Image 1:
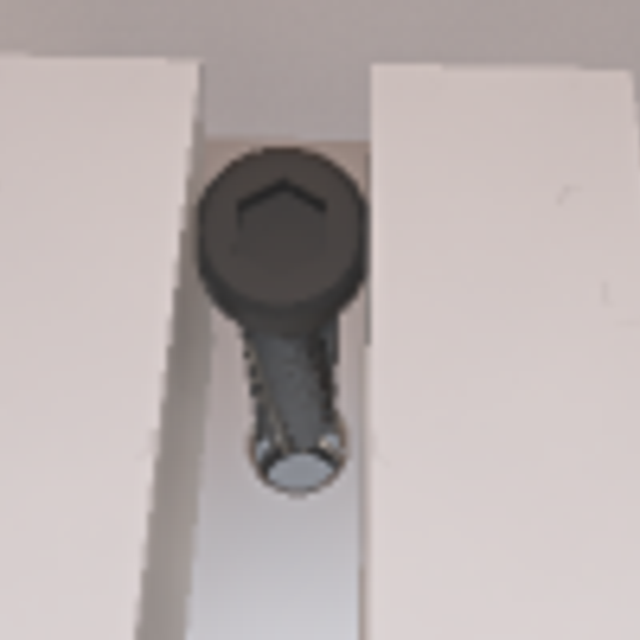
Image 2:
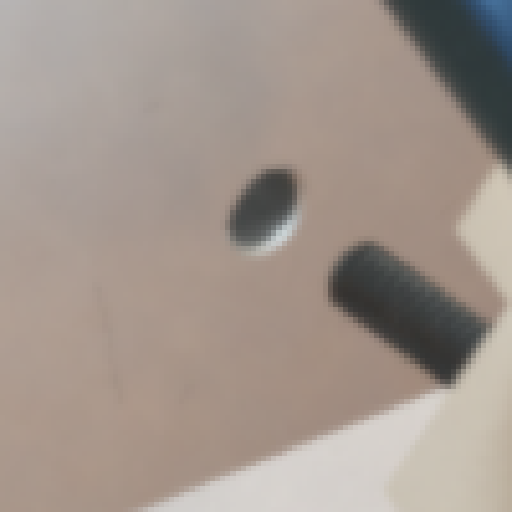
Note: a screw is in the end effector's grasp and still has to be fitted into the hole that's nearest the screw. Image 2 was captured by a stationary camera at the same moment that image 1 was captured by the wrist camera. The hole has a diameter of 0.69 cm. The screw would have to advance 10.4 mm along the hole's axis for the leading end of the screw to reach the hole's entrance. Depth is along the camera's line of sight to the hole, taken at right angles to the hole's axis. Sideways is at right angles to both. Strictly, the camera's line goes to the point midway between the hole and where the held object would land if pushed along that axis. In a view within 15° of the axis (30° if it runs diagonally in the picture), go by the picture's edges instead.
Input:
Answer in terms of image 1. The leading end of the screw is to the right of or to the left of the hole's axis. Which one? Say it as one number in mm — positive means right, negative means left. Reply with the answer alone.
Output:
0
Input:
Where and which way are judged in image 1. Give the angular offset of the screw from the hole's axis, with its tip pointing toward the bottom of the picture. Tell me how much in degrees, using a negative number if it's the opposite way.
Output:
0
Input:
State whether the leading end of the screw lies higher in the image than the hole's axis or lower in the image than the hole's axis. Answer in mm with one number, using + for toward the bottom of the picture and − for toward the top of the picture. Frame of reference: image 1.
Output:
0
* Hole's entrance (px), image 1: [298, 442]
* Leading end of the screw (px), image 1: [295, 412]
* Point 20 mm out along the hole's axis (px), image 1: [293, 379]
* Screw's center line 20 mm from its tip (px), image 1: [290, 340]
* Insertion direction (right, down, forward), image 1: [-0.03, 0.42, 0.91]
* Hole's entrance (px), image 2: [267, 211]
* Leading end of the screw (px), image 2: [354, 273]
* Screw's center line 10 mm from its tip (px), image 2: [440, 335]
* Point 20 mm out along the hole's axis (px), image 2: [436, 333]
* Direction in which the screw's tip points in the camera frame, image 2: [-0.60, -0.47, 0.65]
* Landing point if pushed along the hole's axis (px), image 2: [267, 210]
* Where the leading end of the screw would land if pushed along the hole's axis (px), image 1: [297, 443]
